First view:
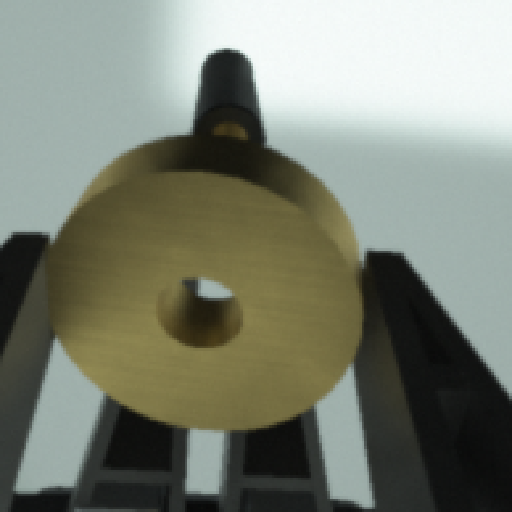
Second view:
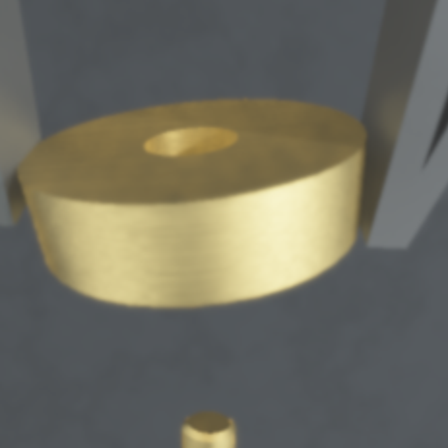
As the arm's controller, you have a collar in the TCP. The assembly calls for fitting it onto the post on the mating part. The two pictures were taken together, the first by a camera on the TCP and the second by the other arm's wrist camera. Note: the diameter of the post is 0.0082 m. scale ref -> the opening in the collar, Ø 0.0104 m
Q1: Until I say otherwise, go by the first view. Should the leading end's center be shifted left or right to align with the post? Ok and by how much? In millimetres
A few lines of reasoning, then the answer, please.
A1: Leading end at (213, 265), post at (229, 190)
Gap along the axis ≈ 28.1 mm
Pushed straight on, it lands at (215, 190)
Its miss has a component of 13.6 px left
Scale that way ≈ 6.07 px/mm
Offset = 13.6 / 6.07 = 2.2 mm
Answer: Right, 2.2 mm
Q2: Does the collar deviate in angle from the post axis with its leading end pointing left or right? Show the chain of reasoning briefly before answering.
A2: Leading end at (213, 265)
10 mm back along its center line: (199, 314)
If it were straight, that would be at (211, 304)
The difference has a component of 12.6 px left
At about 8.59 px/mm, that's 12.6 / 8.59 = 1.5 mm
Its back end leans asin(1.5 / 10) = 9° that way, so its leading end points right
Answer: Right
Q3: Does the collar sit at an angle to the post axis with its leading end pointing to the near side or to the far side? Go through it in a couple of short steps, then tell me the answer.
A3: Leading end at (213, 265)
10 mm back along its center line: (199, 314)
If it were straight, that would be at (211, 304)
The difference has a component of 11.5 px to the far side
At about 7.59 px/mm, that's 11.5 / 7.59 = 1.5 mm
Its back end leans asin(1.5 / 10) = 9° that way, so its leading end points to the near side
Answer: Near side
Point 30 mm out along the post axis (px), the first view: (230, 272)
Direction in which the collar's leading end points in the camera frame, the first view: [0.13, -0.47, 0.87]
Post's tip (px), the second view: (209, 422)
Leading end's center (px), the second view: (200, 230)
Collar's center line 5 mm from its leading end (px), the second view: (196, 187)
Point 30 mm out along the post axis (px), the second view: (219, 214)
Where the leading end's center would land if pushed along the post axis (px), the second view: (194, 422)
